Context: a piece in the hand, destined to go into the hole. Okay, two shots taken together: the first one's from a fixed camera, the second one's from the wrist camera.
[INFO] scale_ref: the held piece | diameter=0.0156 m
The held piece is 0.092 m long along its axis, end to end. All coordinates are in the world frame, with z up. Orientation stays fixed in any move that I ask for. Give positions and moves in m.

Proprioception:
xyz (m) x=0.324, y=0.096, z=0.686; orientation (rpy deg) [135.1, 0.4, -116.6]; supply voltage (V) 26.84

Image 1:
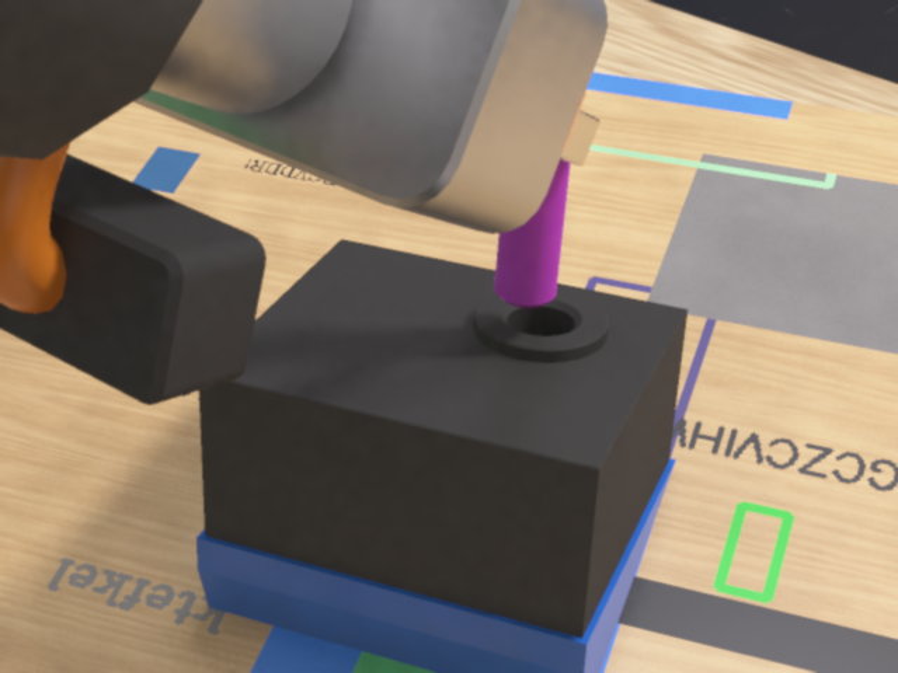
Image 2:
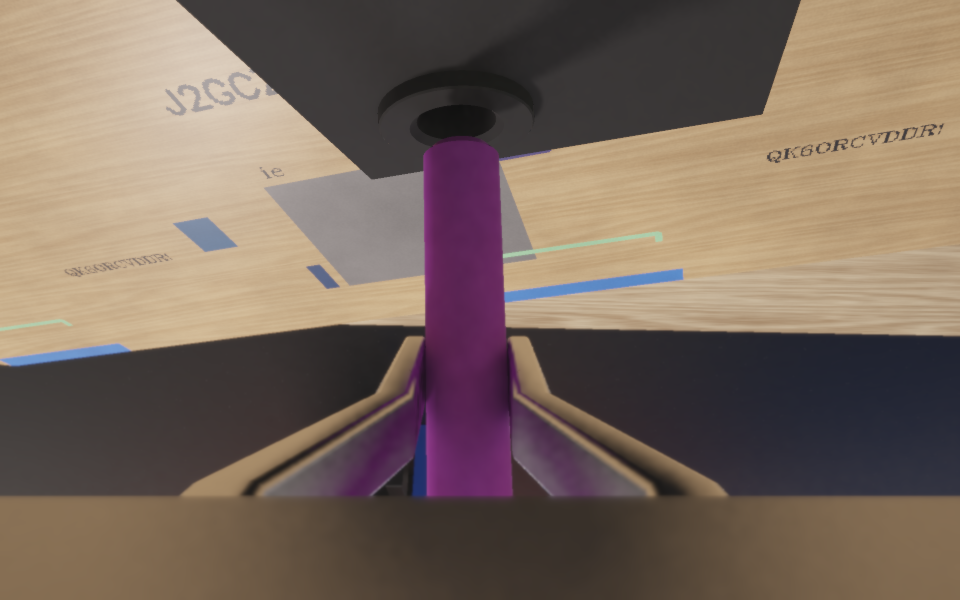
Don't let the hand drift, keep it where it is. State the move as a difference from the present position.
x=0.000, y=0.000, z=0.000
